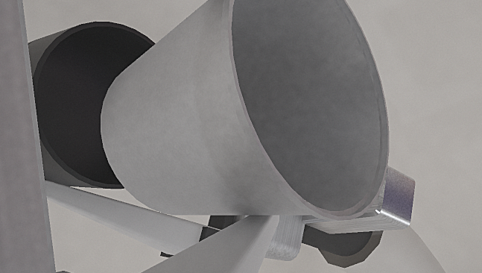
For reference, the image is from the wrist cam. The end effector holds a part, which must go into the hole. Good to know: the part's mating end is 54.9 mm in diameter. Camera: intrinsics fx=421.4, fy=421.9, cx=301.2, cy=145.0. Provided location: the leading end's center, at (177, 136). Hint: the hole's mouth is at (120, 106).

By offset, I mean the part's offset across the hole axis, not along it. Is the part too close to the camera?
No.
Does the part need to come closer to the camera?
Yes.
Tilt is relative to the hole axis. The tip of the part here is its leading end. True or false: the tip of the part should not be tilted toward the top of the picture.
False
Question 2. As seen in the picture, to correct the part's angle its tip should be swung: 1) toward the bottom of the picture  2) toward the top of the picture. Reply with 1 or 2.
2
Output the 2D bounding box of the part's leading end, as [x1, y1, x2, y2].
[101, 60, 234, 214]
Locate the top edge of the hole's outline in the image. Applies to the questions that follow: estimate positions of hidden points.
(110, 26)
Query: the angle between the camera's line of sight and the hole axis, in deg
33
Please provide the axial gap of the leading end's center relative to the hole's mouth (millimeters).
28.9
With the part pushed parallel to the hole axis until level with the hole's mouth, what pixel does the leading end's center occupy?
(127, 138)
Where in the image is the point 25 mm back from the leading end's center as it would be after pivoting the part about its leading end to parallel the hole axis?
(229, 133)
